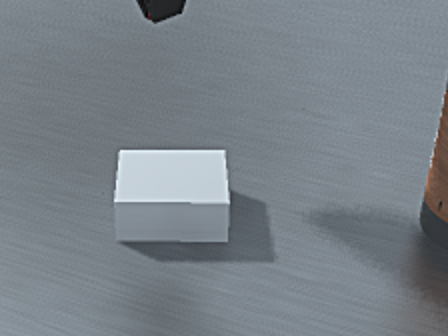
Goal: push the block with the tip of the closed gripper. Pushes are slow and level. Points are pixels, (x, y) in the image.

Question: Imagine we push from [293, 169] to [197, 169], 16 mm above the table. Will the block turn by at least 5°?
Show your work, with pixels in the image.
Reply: In the image, it goes mostly left.
The center of mass is at [171, 194]. Projected to the push's height, it's at [171, 188].
The push's line passes above the center of mass.
Pushing left, above the center of mass, turns it counterclockwise.
Answer: Yes
